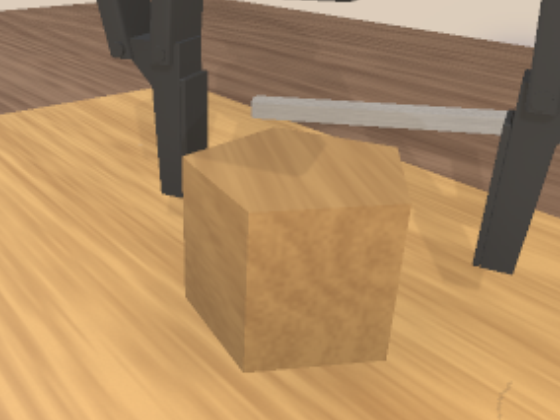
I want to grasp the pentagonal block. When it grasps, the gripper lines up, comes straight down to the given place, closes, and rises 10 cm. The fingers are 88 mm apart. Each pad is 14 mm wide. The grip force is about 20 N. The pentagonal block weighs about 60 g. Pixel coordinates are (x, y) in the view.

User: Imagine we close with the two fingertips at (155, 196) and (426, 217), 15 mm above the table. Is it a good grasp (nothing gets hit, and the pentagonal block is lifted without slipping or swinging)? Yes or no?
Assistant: No
